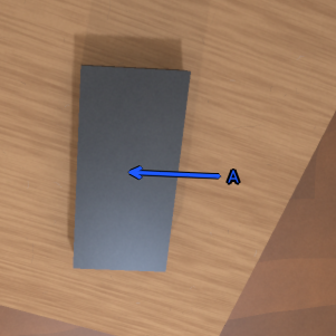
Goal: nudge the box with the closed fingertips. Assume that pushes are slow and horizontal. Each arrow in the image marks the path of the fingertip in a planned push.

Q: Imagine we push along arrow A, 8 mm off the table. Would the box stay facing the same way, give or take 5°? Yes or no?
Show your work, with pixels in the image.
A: The push goes from (218, 176) to (131, 172).
In the image, it goes mostly left.
The center of mass is at (125, 173).
The push's line passes through the center of mass.
Pushing left, through the center of mass, slides it with almost no turn.
Answer: Yes
